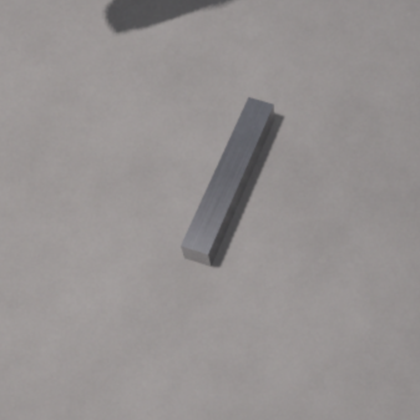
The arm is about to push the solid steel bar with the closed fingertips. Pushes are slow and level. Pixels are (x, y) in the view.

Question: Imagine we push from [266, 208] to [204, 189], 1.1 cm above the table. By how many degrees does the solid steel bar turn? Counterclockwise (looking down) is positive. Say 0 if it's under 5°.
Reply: -29

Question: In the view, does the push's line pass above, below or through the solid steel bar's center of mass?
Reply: Below it

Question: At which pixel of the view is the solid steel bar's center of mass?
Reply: [230, 179]
